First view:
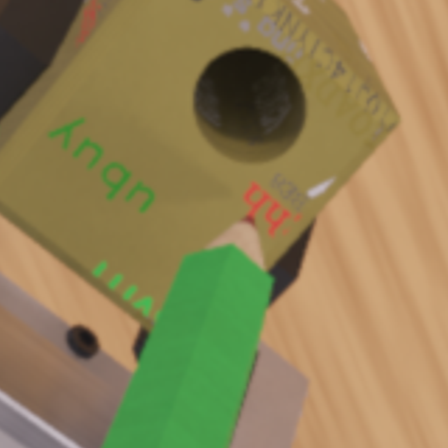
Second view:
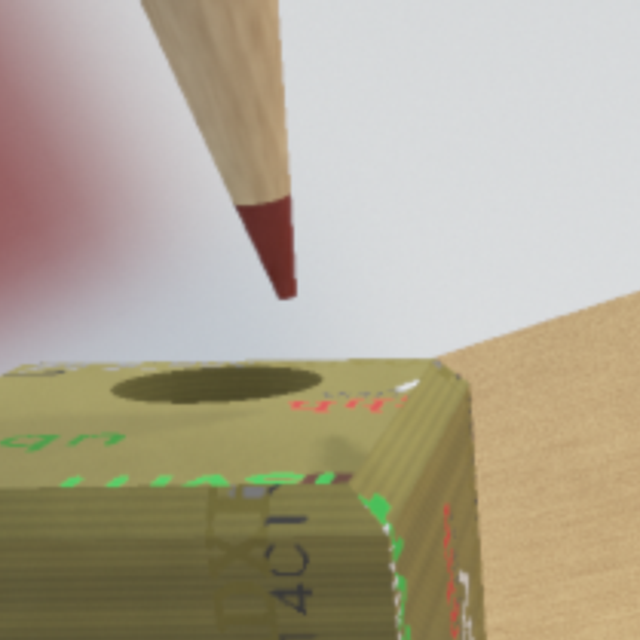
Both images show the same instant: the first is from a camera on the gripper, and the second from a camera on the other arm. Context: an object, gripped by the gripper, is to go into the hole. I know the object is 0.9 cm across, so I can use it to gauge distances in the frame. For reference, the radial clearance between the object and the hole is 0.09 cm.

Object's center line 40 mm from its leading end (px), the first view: (185, 400)
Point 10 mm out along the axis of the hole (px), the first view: (257, 135)
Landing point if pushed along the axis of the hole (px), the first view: (246, 202)
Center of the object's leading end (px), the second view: (287, 297)
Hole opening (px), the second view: (218, 383)
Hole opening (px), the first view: (250, 106)
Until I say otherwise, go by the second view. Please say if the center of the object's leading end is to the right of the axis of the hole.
Yes
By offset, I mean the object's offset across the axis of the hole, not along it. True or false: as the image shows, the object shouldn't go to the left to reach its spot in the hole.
False
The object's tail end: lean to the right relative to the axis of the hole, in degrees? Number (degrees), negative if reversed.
-9
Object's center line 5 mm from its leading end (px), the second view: (259, 186)
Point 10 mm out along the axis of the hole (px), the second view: (191, 177)
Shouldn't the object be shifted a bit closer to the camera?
No
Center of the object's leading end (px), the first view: (249, 219)
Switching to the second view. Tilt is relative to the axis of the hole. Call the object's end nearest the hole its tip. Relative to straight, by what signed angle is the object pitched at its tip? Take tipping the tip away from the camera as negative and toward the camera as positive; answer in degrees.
-7°
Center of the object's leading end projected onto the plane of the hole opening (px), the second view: (299, 409)
